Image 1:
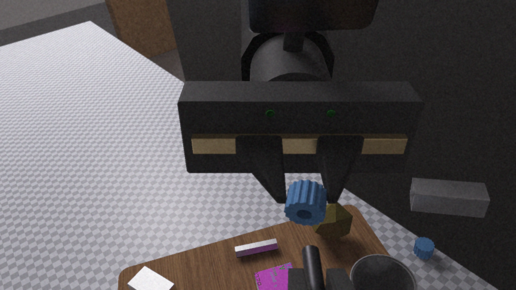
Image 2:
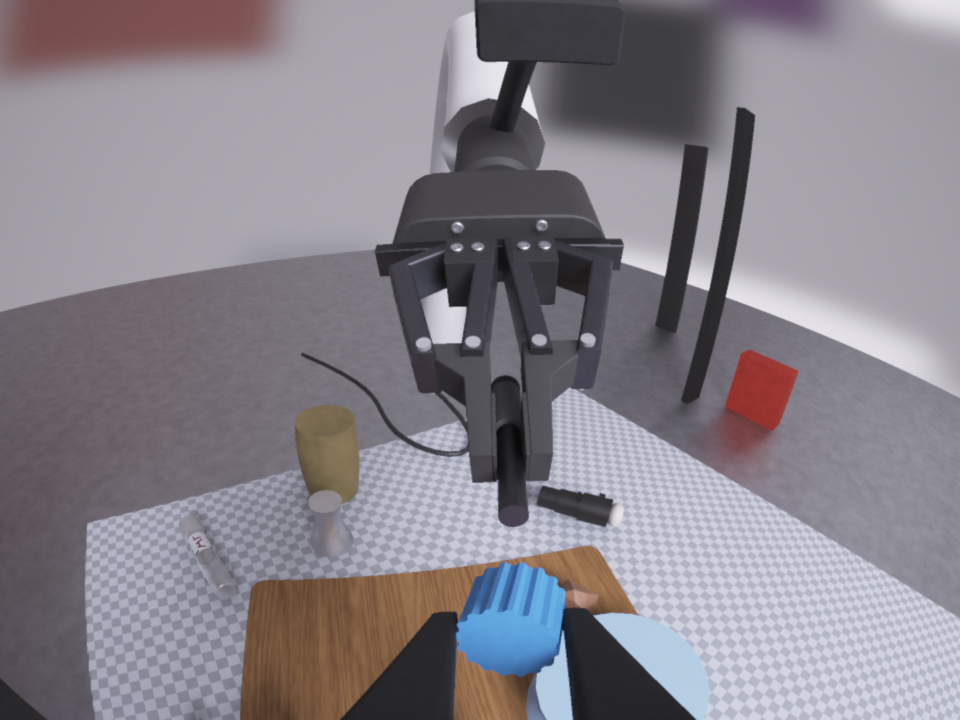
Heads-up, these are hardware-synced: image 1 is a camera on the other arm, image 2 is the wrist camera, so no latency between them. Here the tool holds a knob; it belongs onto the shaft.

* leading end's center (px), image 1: [304, 214]
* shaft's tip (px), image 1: [310, 250]
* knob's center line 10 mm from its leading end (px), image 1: [306, 197]
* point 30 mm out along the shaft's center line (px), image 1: [303, 200]
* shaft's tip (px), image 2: [513, 516]
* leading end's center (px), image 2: [518, 597]
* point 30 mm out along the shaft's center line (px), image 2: [519, 621]
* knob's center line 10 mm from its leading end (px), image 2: [509, 632]
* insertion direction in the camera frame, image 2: [0.02, -0.42, 0.91]
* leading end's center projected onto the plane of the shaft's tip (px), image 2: [514, 522]
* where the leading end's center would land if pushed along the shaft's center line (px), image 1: [309, 253]

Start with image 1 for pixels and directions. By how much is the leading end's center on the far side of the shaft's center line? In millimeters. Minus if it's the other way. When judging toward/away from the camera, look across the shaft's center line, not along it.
2

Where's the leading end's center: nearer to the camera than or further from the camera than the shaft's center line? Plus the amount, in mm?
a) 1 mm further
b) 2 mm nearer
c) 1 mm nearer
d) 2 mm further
d

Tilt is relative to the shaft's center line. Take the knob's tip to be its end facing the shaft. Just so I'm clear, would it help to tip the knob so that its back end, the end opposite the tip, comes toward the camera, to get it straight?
No

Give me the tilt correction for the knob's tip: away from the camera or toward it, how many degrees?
Toward the camera, 8°

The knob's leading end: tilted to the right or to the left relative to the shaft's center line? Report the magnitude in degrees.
left, 14°

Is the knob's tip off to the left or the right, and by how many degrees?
The left, 14°
